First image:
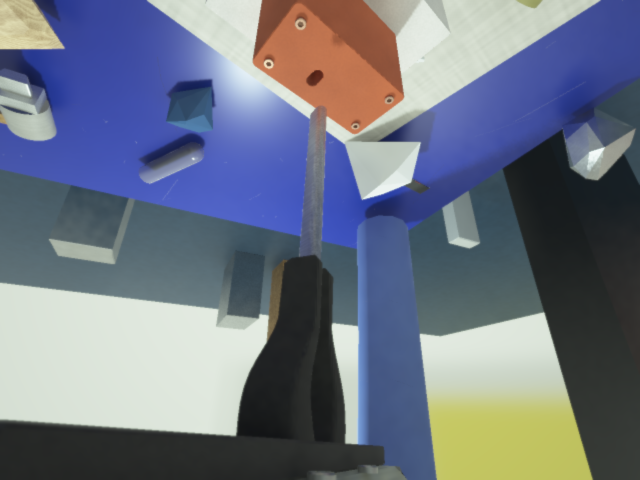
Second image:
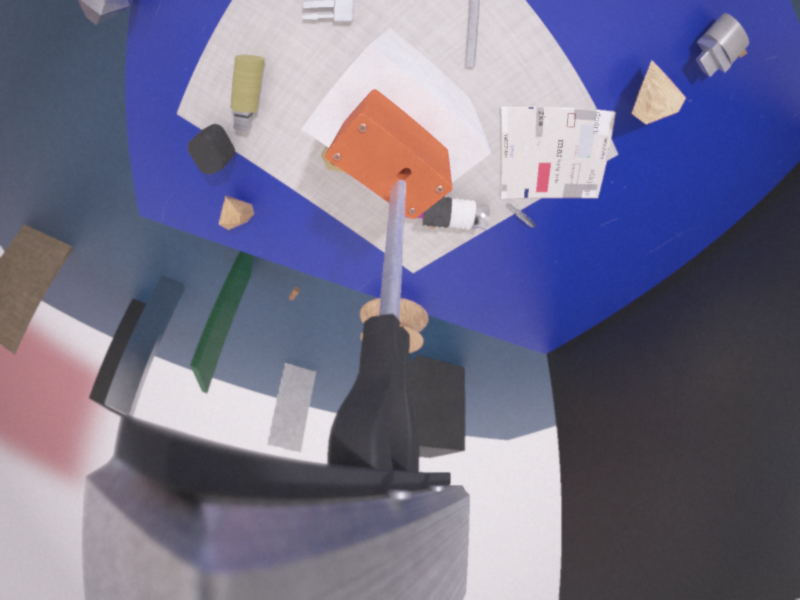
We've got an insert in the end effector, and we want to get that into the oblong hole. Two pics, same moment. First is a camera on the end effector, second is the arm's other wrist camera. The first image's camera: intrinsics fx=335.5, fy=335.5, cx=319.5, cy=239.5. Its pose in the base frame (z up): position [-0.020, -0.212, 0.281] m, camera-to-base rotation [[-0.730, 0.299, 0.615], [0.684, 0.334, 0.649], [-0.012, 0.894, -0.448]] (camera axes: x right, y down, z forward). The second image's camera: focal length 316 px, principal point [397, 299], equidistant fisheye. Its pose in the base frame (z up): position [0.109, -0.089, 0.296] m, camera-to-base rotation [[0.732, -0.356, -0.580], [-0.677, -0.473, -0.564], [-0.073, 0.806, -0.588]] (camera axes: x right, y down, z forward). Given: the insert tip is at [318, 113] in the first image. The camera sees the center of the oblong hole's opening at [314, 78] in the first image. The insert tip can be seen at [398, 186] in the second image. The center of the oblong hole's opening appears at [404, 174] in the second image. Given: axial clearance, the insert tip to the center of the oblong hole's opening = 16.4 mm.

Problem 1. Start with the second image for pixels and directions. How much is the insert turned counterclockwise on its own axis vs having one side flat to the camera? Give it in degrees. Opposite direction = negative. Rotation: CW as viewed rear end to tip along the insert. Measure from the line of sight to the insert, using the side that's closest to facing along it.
-36
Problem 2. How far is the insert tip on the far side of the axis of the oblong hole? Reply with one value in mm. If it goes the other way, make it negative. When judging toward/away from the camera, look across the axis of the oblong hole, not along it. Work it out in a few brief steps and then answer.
The second image: tip at [398, 186], oblong hole at [404, 174]
The first image: tip at [318, 113], oblong hole at [314, 78]
Let g be the gap along the axis, d the offset away from the second image's camera, and s the offset to the right in the second image
s ≈ -2.0 mm
In the second image it looks 5.8 mm out along the axis: 0.52 g + 0.85 d + 0.01 s = 5.8
In the first image it looks 12.6 mm out along the axis: 0.61 g - 0.79 d - 0.04 s = 12.6
Solving: g = 16.4 mm, d = -3.2 mm
Final answer: -3.2
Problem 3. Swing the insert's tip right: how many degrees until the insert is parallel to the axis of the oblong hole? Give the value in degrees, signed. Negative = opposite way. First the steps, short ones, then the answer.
Tip at [398, 186]
50 mm back along its center line: [391, 275]
If it were straight, that would be at [388, 268]
The difference has a component of 4.6 px right
At about 2.91 px/mm, that's 4.6 / 2.91 = 1.6 mm
Its rear end leans asin(1.6 / 50) = 2° that way, so its tip points left
Final answer: 2
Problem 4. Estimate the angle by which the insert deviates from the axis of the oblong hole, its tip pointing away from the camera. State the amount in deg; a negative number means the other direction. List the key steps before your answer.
If it were straight, the insert would be seen about 34° from end-on
It's seen about 38° from end-on
Its rear end leans 38 - 34 = 4° away from the camera, so its tip points toward the camera
Final answer: -4
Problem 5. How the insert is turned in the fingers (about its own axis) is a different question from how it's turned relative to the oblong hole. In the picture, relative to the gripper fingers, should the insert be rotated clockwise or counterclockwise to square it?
It should be rotated clockwise.
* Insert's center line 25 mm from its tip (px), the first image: [315, 158]
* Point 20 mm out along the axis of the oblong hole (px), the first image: [313, 113]
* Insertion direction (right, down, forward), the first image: [0.01, -0.89, 0.45]
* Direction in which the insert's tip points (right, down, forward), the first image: [0.04, -0.86, 0.52]
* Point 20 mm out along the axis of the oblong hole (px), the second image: [401, 196]
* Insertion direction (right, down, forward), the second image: [0.07, -0.81, 0.59]
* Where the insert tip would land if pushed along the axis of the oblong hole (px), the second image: [400, 168]
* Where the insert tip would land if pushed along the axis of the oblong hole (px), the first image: [319, 85]
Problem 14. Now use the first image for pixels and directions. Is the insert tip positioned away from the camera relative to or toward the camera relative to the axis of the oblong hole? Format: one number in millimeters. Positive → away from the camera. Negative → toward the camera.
3.3
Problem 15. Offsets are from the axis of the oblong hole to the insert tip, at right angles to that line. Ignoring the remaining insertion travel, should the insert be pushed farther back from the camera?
No.
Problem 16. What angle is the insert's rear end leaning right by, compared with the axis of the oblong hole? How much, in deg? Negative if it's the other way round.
-2
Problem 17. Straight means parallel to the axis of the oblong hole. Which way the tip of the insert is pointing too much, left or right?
It points too much to the right.
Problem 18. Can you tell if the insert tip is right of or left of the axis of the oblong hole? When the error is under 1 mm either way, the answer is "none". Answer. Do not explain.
Right
